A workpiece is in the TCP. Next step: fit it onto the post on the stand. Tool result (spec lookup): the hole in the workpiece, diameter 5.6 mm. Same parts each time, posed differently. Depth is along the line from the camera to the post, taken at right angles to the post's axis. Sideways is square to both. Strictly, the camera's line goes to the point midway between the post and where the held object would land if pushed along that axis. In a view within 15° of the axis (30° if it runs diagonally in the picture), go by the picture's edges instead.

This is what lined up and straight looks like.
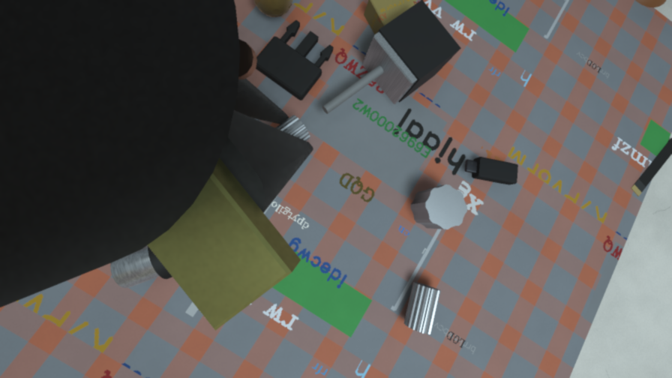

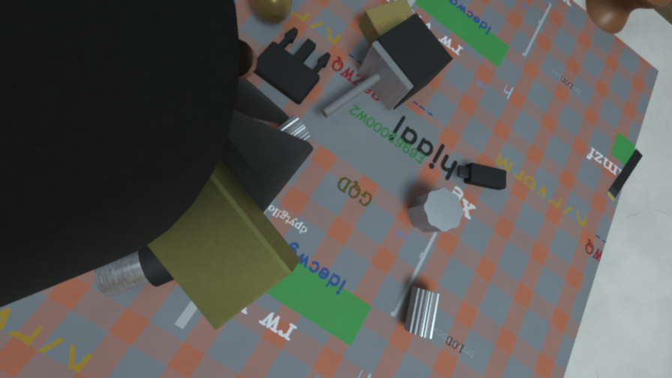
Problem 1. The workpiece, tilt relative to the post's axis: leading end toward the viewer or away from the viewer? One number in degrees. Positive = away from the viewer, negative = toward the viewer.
-5.5
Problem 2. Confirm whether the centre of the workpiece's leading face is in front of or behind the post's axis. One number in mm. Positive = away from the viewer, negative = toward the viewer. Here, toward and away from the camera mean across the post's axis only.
0.4
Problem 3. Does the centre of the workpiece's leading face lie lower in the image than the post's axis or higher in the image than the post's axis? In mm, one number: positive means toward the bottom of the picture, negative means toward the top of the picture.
-1.0
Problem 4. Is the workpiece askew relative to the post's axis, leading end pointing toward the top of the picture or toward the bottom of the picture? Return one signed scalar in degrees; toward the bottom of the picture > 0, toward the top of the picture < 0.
-1.4

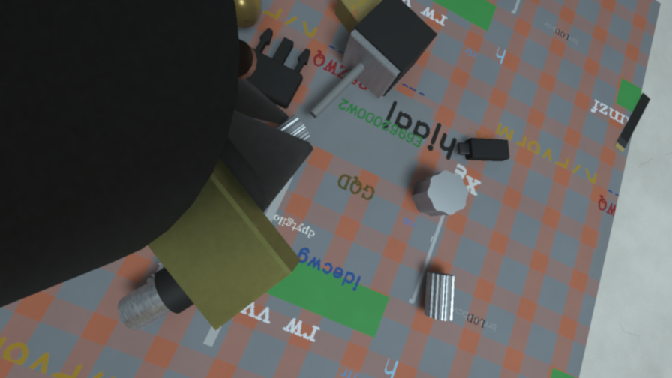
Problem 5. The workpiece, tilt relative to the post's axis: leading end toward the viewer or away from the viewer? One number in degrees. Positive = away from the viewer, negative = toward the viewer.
-3.9
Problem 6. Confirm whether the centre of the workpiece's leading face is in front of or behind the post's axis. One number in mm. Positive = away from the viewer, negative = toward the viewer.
1.4
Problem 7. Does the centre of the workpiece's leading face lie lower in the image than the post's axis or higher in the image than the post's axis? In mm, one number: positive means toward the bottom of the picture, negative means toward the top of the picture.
0.3
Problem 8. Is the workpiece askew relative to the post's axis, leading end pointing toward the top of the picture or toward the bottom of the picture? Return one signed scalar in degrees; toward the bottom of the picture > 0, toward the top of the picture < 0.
8.6

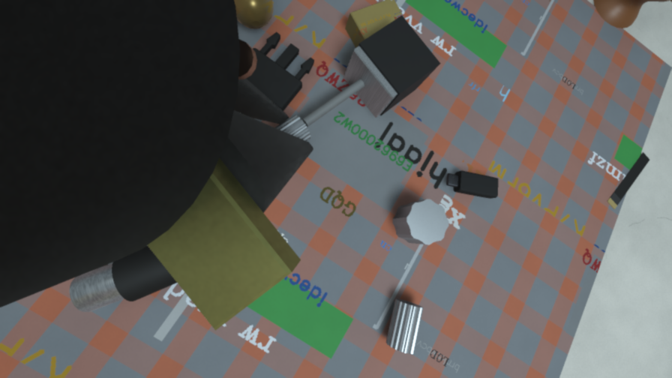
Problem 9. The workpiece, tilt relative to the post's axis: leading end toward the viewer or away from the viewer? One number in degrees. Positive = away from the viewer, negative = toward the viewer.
0.8
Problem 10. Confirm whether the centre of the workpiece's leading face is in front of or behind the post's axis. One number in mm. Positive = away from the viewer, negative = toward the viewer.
0.7
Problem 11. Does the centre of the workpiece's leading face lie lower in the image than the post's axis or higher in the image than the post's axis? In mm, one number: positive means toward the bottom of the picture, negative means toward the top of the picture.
0.9
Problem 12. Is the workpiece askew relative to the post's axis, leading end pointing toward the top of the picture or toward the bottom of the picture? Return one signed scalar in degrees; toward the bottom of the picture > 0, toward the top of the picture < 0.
1.0

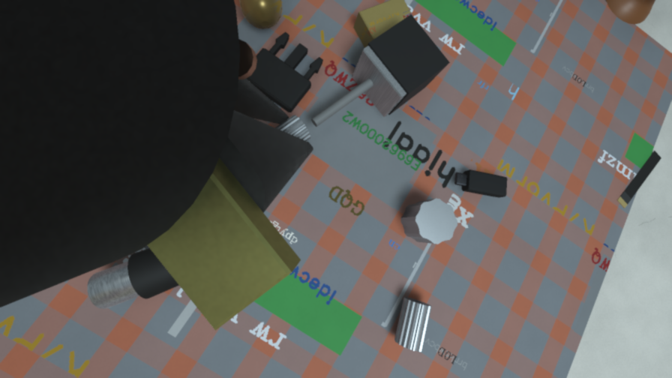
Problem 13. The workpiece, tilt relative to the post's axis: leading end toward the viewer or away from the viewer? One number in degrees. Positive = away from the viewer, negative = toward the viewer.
0.0
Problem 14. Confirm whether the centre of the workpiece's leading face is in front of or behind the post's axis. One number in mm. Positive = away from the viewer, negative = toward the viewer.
1.1
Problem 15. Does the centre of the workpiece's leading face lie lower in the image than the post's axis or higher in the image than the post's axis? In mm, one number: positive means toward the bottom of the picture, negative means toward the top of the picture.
-2.1
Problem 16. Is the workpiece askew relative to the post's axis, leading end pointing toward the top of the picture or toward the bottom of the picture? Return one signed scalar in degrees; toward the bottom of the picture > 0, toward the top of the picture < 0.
0.0

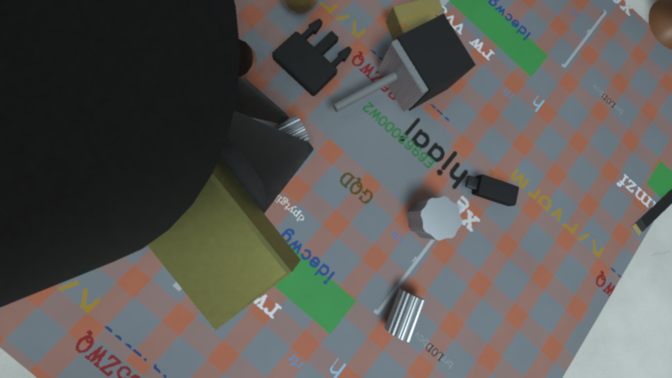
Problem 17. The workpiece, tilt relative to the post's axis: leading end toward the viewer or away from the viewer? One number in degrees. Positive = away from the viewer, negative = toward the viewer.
-1.4
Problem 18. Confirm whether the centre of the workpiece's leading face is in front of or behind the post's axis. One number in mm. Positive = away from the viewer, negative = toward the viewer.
-3.0
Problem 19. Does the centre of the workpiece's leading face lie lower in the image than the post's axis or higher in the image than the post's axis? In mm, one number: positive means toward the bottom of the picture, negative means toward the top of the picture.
1.4
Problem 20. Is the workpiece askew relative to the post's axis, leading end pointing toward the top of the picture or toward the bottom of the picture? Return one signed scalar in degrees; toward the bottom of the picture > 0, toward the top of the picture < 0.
1.5

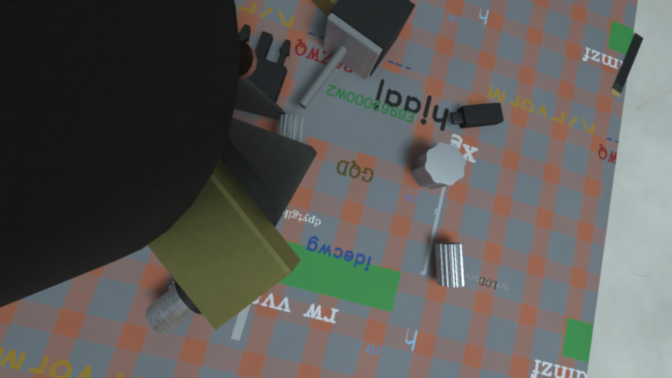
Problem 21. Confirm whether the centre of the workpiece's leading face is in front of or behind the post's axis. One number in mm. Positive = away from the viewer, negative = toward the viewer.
-0.1
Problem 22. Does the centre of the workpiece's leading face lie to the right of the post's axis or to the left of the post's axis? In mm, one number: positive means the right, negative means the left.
0.1
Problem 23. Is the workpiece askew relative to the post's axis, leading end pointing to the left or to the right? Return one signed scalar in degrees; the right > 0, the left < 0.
-28.5

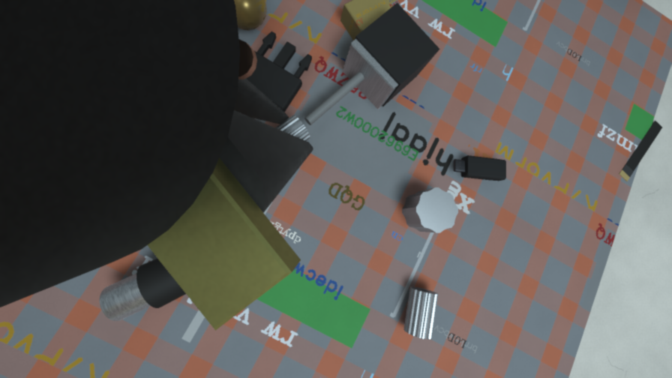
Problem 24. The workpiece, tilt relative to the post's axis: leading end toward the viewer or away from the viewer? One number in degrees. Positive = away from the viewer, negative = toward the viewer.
-1.4
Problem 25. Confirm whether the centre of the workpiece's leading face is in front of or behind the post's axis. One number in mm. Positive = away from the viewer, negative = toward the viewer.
0.1
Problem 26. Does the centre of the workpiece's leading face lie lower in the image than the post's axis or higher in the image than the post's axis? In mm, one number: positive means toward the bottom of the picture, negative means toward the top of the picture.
0.0
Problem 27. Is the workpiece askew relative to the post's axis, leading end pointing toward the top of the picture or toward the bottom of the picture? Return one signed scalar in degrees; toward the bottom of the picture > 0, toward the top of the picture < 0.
4.4
